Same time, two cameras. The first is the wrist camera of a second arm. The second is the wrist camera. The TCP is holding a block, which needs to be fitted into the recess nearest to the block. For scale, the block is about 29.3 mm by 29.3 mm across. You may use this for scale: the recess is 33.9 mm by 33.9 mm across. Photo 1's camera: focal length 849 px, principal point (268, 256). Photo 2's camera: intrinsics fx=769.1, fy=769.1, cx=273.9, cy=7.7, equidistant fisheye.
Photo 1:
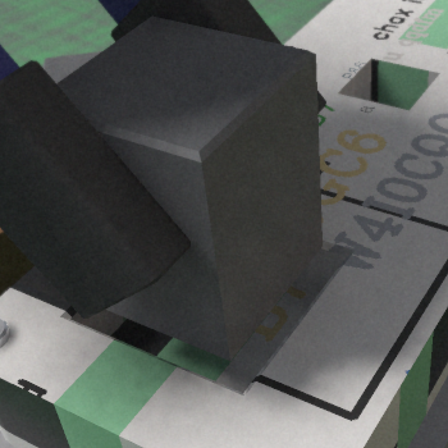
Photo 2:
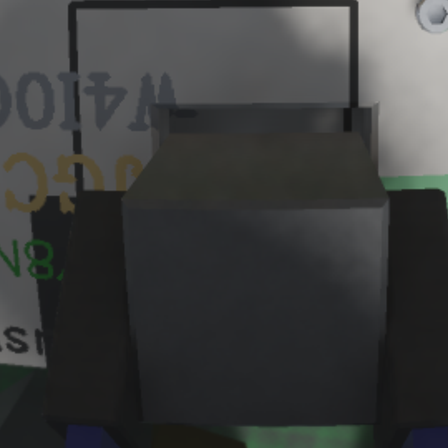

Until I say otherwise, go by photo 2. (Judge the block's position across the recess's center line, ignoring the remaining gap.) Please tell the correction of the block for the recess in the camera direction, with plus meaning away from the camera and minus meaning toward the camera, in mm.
-1 mm
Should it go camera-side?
Yes.
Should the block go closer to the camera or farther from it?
Closer
